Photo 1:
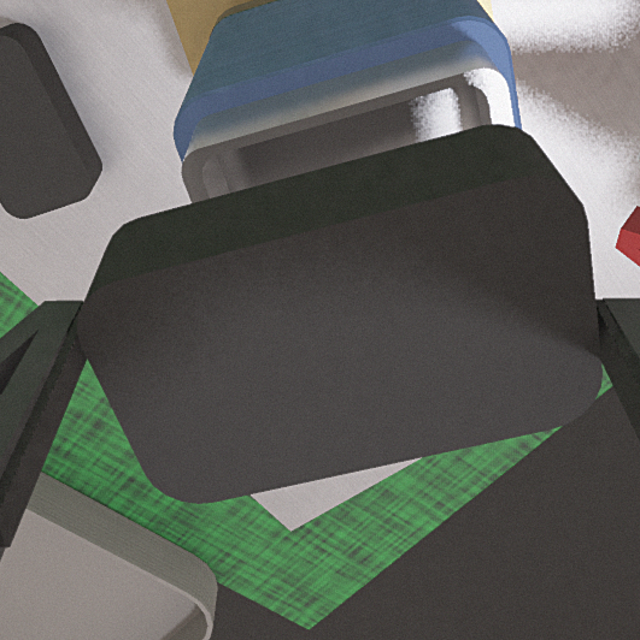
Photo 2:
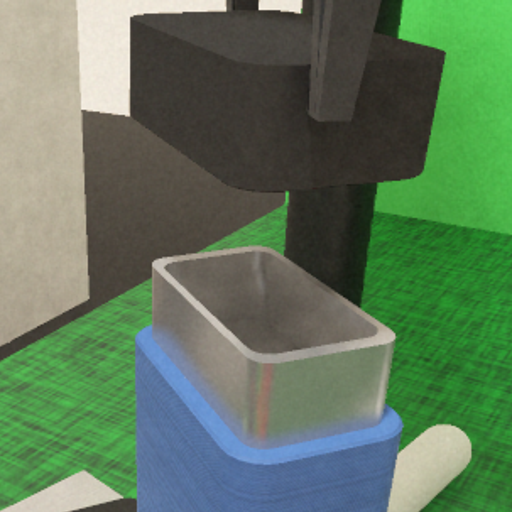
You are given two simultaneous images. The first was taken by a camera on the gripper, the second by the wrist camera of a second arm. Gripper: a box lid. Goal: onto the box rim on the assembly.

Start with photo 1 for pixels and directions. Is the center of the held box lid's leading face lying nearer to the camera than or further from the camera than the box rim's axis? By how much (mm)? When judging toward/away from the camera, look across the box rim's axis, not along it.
1.2 mm further
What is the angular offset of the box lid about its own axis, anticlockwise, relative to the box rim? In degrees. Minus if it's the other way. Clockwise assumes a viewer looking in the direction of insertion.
-1
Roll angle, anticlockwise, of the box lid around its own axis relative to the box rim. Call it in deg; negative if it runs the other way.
-1
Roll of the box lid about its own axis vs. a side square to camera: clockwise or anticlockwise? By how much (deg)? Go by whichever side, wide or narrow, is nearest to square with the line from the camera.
9° anticlockwise
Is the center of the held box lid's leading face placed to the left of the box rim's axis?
yes
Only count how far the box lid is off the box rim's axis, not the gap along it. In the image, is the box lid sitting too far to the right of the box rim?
No
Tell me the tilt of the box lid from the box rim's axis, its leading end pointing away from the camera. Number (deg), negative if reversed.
+1
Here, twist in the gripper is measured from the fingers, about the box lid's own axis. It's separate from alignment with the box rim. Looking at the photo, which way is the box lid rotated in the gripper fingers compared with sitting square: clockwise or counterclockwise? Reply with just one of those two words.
counterclockwise
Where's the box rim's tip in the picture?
(355, 193)
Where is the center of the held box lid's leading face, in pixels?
(338, 288)
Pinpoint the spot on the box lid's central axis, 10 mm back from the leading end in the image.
(342, 326)
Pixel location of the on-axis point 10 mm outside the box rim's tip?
(358, 219)
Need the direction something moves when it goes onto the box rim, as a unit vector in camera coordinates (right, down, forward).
[0.02, -0.56, 0.83]
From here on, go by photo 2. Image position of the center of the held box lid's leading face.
(260, 139)
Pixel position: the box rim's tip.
(261, 295)
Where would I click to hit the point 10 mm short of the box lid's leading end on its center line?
(265, 80)
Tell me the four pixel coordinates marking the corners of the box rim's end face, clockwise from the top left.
(146, 260), (265, 243), (406, 340), (256, 367)
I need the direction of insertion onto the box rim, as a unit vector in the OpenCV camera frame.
[0.01, 0.86, 0.51]
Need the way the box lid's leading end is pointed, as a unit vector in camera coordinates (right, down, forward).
[-0.01, 0.85, 0.53]
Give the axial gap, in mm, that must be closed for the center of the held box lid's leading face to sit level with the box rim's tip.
28.9 mm
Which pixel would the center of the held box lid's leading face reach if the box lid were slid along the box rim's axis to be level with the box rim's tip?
(251, 289)
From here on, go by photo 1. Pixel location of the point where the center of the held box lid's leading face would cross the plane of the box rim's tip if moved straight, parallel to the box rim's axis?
(334, 202)
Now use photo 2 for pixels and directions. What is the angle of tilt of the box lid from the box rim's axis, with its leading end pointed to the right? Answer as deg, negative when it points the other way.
-1
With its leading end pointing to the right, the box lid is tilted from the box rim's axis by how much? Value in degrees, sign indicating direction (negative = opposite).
-1
